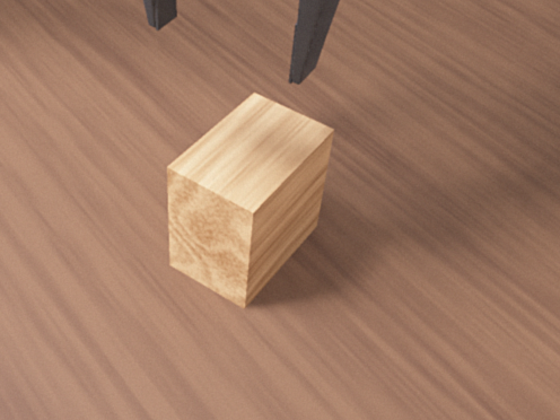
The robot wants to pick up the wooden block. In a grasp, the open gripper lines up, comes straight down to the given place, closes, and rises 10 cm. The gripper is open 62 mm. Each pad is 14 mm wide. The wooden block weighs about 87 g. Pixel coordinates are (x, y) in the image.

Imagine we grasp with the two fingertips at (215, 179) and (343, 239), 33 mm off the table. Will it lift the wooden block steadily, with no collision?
No.
